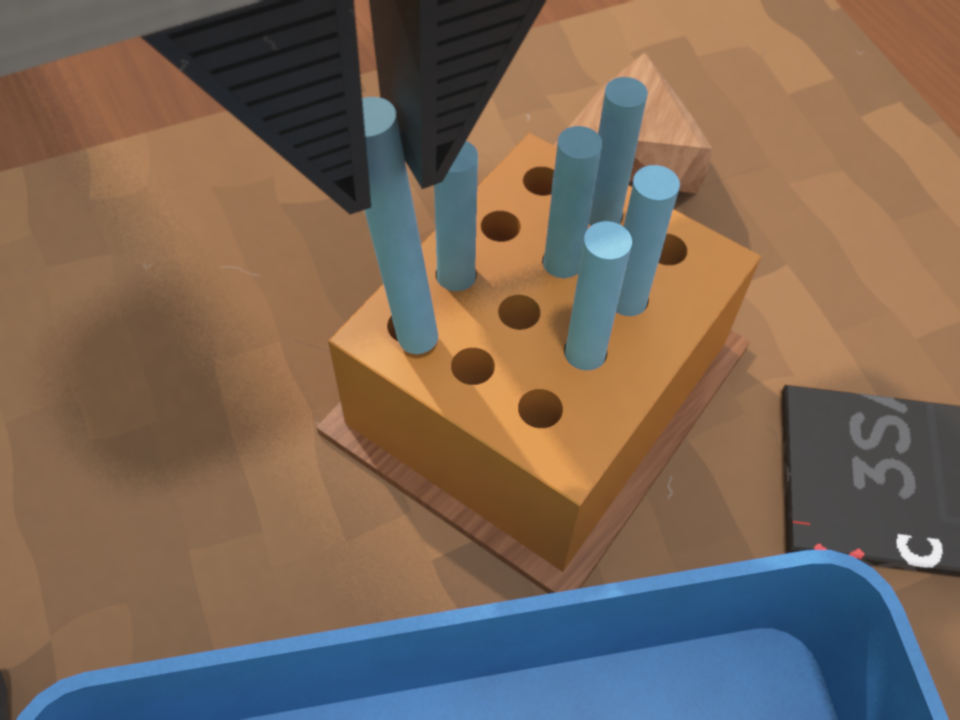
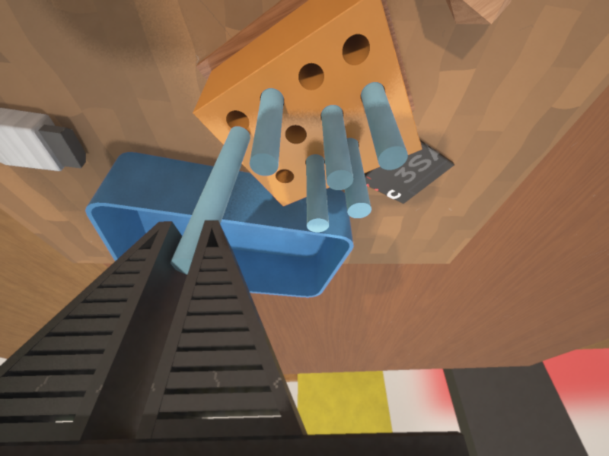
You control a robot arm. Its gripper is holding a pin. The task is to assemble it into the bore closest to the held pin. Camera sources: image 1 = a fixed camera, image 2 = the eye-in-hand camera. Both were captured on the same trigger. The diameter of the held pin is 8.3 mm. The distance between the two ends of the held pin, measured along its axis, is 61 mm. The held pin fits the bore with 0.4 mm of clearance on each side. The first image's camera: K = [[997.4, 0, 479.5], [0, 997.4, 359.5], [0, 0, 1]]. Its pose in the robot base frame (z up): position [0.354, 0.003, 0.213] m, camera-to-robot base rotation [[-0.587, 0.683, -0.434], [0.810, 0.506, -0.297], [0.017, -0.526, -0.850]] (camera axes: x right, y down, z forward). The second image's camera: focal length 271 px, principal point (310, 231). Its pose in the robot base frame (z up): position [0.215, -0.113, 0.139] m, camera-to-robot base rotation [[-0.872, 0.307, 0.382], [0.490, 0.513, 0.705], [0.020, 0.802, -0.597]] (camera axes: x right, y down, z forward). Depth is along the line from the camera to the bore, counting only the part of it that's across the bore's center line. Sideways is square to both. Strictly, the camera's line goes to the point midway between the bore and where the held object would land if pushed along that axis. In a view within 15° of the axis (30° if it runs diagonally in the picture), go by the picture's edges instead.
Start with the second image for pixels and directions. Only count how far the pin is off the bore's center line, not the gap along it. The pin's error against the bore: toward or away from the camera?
Away

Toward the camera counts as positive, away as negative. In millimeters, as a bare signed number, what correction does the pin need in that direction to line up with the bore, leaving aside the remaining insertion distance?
4.4

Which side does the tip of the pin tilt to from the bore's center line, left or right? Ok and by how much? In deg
Right, 5°

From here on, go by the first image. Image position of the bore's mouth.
(408, 325)

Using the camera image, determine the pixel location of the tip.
(418, 336)

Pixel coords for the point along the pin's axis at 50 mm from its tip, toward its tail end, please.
(380, 167)

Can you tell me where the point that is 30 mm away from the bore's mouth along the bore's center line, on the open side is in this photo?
(401, 234)

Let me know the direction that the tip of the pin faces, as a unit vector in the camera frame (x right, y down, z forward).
[0.07, 0.52, 0.85]

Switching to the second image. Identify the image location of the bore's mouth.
(237, 121)

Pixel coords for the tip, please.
(240, 135)

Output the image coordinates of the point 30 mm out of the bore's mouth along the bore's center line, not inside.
(224, 172)

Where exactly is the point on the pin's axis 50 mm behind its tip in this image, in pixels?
(201, 233)

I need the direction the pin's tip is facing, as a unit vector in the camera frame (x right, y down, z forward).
[0.06, -0.78, 0.62]

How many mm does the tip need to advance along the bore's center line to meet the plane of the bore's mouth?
2.5 mm

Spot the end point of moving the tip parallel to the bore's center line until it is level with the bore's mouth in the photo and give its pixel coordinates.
(240, 132)

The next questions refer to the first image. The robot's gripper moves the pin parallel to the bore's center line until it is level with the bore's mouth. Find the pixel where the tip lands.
(418, 343)
